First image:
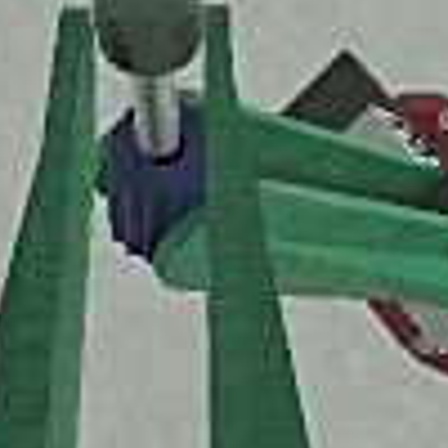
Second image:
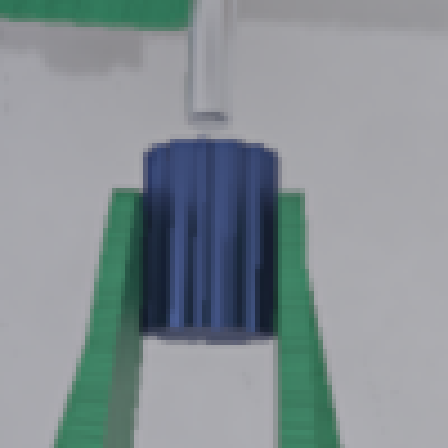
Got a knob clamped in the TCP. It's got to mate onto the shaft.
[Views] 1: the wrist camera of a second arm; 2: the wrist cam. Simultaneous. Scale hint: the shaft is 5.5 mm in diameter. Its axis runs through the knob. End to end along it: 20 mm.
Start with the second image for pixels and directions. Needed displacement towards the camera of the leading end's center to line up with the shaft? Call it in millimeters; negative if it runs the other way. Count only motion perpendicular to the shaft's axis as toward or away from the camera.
-1.3
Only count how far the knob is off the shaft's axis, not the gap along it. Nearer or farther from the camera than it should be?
nearer
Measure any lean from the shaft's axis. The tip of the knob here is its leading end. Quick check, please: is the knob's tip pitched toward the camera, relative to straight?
Yes
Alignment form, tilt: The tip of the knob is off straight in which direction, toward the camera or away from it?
The tip is off straight by 4° toward the camera.
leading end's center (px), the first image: [165, 146]
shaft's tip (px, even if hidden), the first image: [158, 139]
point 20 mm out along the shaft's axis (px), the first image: [163, 208]
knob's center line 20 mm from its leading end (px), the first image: [160, 216]
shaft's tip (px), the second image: [208, 125]
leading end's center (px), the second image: [212, 155]
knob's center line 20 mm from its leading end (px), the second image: [208, 334]
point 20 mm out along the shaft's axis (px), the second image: [200, 297]
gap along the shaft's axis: 4.1 mm
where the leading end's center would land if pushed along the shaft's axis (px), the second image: [213, 121]
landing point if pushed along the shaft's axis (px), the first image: [163, 131]
